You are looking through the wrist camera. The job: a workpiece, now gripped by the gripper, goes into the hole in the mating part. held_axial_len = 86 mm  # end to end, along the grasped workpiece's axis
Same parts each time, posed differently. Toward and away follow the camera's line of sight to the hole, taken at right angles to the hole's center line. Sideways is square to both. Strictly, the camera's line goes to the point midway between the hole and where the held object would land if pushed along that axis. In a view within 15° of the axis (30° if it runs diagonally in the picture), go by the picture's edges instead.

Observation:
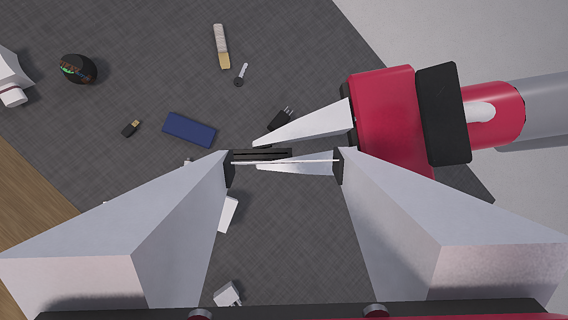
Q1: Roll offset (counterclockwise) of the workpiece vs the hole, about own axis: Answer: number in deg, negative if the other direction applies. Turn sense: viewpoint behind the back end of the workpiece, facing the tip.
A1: 0

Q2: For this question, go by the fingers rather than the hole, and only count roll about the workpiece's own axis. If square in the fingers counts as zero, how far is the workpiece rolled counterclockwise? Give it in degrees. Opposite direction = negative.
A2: 0

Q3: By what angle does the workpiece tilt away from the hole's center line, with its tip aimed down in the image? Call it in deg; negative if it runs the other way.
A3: 0

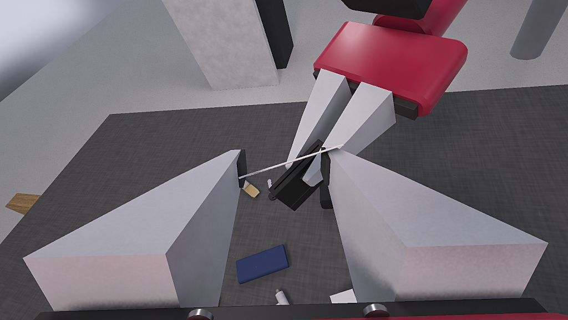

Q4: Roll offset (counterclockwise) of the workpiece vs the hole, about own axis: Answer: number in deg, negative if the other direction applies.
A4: -28

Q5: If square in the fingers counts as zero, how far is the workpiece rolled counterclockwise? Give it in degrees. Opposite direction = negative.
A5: +16

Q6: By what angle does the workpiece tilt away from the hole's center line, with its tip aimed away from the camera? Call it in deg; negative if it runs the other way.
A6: +34

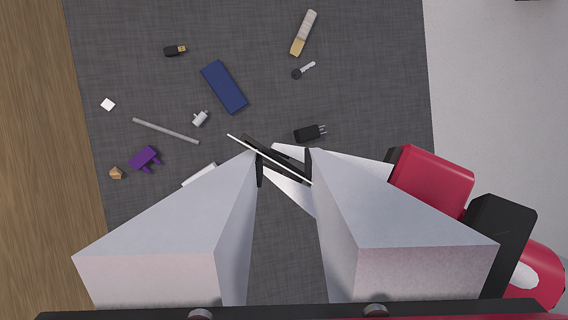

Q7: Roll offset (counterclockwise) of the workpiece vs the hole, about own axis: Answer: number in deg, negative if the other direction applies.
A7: +3

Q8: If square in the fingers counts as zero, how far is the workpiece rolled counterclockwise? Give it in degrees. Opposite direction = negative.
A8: -32

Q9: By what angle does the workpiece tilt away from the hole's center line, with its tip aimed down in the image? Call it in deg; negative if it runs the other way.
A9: 0

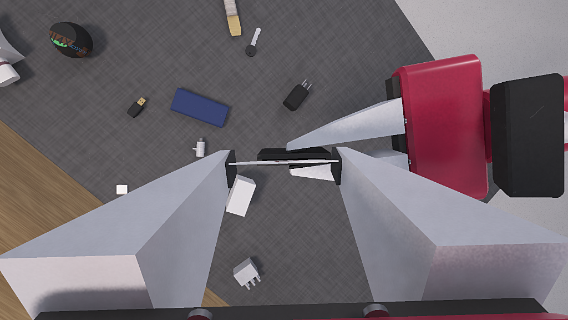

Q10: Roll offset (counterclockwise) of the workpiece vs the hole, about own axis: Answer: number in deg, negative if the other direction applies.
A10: 0

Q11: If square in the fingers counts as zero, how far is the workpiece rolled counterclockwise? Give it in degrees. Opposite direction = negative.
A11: 0

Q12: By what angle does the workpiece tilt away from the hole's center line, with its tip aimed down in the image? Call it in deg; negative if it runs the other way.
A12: +8
